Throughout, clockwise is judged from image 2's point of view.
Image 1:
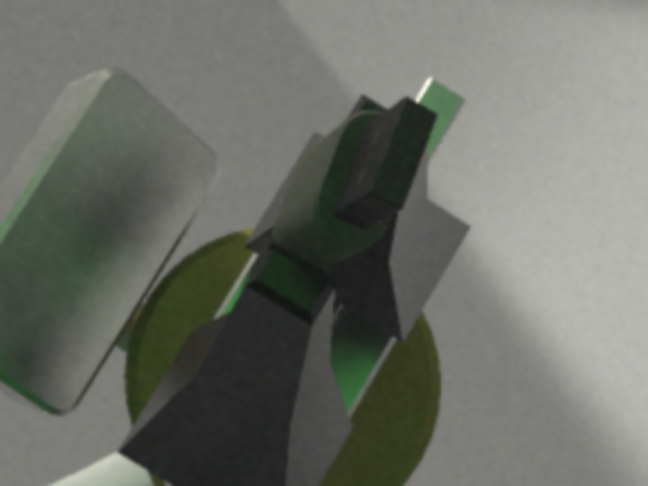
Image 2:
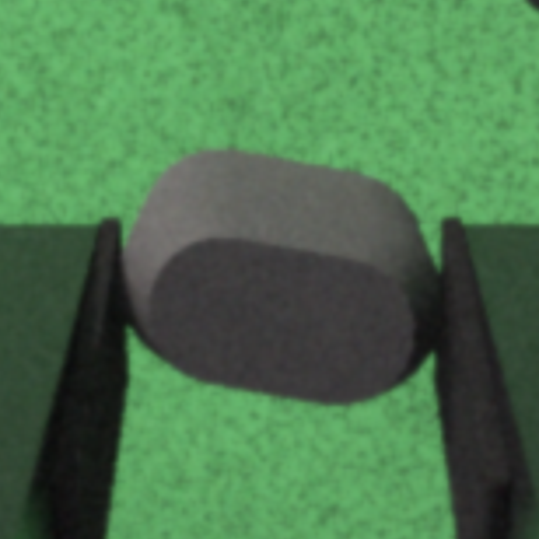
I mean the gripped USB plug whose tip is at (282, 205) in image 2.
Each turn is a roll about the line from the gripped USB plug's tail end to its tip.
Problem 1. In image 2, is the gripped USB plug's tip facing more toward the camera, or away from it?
away

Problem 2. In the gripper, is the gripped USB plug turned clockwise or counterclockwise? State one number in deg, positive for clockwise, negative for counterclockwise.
11

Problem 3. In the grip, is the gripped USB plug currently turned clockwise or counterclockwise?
clockwise
